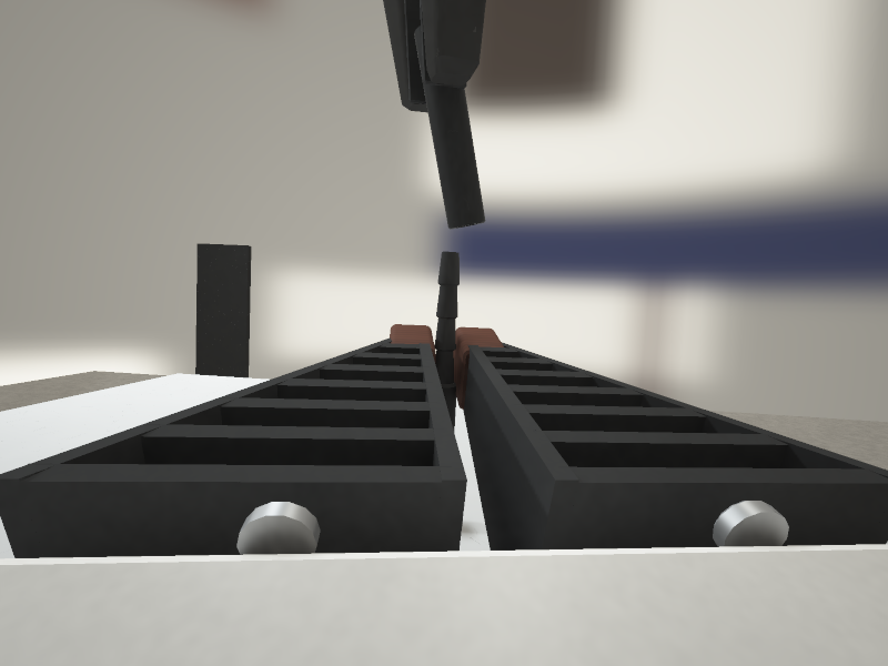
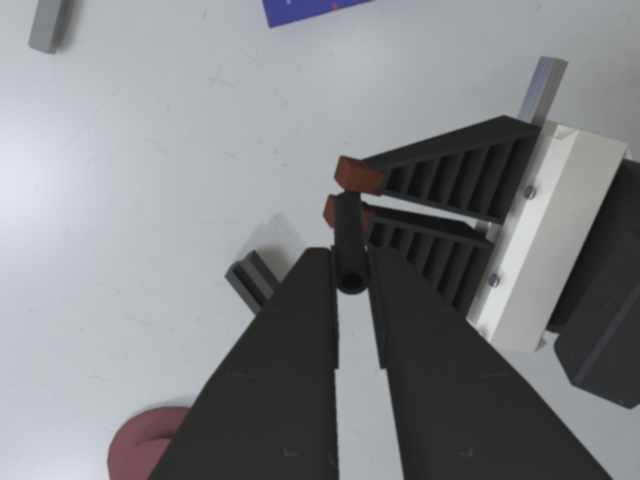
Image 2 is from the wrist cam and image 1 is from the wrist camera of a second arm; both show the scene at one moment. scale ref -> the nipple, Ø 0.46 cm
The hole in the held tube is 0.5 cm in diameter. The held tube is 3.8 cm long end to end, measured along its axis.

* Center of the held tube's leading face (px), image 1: (467, 225)
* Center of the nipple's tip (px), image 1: (450, 252)
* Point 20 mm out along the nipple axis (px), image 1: (456, 149)
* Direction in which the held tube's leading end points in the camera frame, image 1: [0.18, 0.96, 0.20]
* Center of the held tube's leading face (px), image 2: (346, 203)
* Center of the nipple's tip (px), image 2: (357, 214)
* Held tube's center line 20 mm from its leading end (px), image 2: (349, 240)
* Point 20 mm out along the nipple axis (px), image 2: (362, 234)
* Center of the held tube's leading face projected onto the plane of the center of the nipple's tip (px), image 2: (345, 197)
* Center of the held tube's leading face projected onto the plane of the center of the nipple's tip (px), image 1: (465, 255)
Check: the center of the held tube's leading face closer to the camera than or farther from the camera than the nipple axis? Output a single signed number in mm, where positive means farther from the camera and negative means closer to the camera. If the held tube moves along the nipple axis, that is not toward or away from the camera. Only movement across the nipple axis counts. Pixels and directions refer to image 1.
5.5
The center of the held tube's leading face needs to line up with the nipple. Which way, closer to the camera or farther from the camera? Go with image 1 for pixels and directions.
Closer
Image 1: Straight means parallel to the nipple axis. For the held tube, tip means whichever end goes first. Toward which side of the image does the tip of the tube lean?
Right
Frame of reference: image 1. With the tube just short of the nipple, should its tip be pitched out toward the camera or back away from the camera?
Out toward the camera
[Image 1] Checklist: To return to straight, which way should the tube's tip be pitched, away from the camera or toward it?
The tip should be pitched 6° toward the camera.
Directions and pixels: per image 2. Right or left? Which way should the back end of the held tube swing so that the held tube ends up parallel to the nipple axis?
Right
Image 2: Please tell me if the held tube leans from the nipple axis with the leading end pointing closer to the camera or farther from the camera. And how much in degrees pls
14° closer
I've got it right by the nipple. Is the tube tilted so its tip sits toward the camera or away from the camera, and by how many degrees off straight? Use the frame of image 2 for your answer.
Tip toward the camera, 14°
